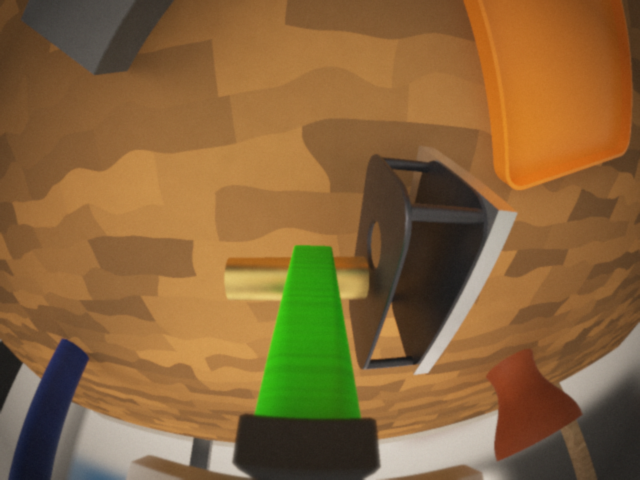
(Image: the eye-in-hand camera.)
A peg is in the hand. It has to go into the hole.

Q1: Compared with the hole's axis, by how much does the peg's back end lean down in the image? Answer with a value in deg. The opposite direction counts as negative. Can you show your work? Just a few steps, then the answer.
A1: Tip at (363, 277)
50 mm back along its center line: (240, 279)
If it were straight, that would be at (241, 276)
The difference has a component of 2.4 px down in the image
At about 2.46 px/mm, that's 2.4 / 2.46 = 1.0 mm
Its back end leans asin(1.0 / 50) = 1° that way, so its tip points up in the image
So: 1
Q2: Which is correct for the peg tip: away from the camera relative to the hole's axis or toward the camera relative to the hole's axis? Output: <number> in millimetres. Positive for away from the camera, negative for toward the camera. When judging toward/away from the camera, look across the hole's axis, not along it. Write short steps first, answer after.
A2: Tip at (363, 277), hole at (373, 244)
Gap along the axis ≈ 2.7 mm
Pushed straight in, it lands at (369, 277)
Its miss has a component of 3.3 px away from the camera
Scale that way ≈ 0.63 px/mm
Offset = 3.3 / 0.63 = 5.2 mm
So: 5.2
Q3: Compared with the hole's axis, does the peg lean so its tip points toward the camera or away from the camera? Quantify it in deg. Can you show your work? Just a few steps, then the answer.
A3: If it were straight, the peg would be seen about 77° from end-on
It's seen about 76° from end-on
Its back end leans 77 - 76 = 1° toward the camera, so its tip points away from the camera
So: Away, 1°
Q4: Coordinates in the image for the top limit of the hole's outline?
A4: (373, 221)
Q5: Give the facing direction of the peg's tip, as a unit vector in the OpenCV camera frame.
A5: [1.00, -0.01, 0.08]
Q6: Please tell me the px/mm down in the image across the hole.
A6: 2.5
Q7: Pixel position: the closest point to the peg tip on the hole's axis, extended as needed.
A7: (366, 244)
